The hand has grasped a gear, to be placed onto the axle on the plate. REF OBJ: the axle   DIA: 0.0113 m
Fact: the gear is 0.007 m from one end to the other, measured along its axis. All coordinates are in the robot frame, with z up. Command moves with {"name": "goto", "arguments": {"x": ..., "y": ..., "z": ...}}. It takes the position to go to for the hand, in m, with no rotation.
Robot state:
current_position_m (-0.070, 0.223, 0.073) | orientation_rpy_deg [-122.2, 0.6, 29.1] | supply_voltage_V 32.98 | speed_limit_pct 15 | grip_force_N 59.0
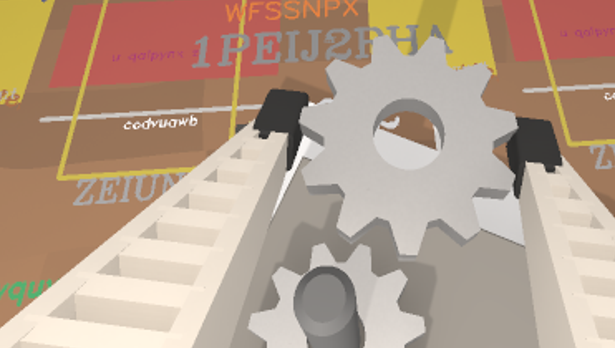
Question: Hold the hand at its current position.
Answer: {"name": "goto", "arguments": {"x": -0.070, "y": 0.223, "z": 0.073}}
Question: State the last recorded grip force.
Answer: 59.0 N
